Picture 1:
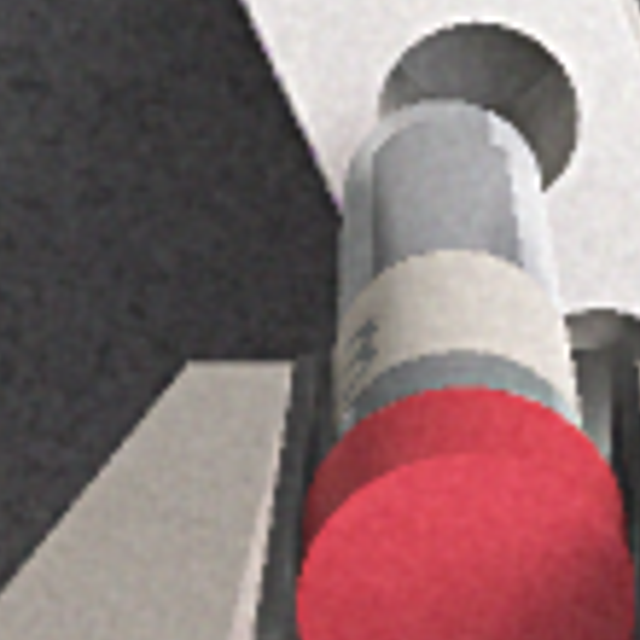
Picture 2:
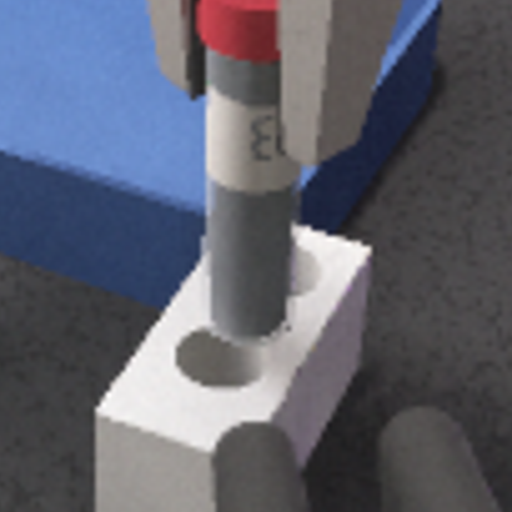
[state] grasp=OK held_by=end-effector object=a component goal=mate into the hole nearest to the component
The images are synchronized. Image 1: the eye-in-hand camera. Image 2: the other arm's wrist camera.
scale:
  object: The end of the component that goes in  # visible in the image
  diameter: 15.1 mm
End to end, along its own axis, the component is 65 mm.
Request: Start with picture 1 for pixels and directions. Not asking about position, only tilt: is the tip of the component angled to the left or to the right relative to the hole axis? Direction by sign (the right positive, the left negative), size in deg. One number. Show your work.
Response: Tip at x=442, y=191
50 mm back along its center line: x=460, y=480
If it were straight, that would be at x=435, y=480
The difference has a component of 24.8 px to the right
At about 17.1 px/mm, that's 24.8 / 17.1 = 1.5 mm
Its rear end leans asin(1.5 / 50) = 2° that way, so its tip points to the left
Answer: -2
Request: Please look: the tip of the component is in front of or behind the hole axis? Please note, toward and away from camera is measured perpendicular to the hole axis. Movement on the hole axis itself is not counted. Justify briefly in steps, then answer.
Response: Picture 1: tip at x=442, y=191, hole at x=478, y=121
Picture 2: tip at x=247, y=320, hole at x=221, y=357
Let g be the gap along the axis, d the offset away from picture 1's camera, and s the offset to the right in picture 1
s ≈ -2.7 mm
In picture 1 it looks 5.3 mm out along the axis: 0.31 g + 0.95 d + 0.02 s = 5.3
In picture 2 it looks 6.3 mm out along the axis: 0.74 g + 0.49 d + 0.47 s = 6.3
Solving: g = 8.3 mm, d = 2.9 mm
Answer: behind
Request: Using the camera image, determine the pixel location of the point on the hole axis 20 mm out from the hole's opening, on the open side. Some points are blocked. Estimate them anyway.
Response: x=479, y=208
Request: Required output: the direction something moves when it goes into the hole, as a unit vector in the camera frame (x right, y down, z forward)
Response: [0.00, -0.42, 0.91]
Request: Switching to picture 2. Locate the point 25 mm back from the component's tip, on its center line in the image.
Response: x=252, y=200
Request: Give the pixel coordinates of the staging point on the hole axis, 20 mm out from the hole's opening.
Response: x=227, y=266
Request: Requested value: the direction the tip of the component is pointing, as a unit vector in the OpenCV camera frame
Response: [0.01, 0.81, 0.58]
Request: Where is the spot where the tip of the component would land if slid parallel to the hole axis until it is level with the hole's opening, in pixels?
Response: x=245, y=357
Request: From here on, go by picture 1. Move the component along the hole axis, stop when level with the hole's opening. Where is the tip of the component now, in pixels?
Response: x=443, y=155
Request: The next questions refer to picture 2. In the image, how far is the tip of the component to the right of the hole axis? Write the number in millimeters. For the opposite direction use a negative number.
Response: 4.0
